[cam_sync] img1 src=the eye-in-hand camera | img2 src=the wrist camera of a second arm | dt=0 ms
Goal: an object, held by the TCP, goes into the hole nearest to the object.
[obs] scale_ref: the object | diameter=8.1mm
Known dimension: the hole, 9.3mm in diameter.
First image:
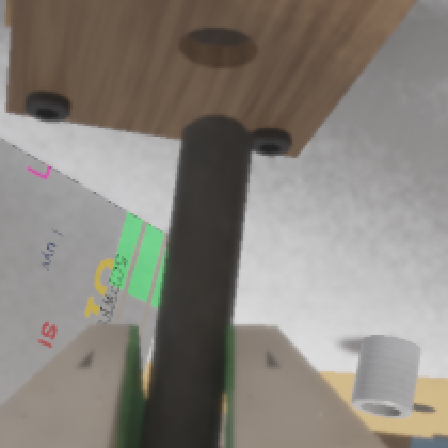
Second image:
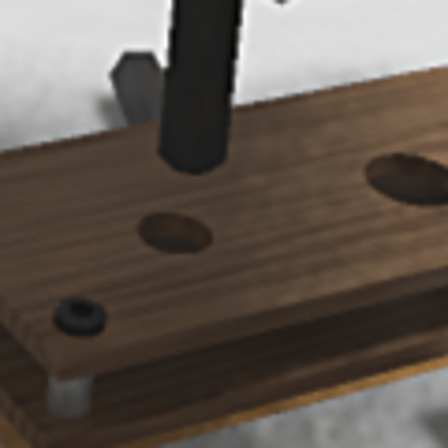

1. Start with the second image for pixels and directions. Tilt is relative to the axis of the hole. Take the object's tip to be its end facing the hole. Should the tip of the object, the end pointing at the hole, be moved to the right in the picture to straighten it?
No

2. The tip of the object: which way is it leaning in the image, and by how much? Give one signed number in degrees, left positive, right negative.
-3.1°
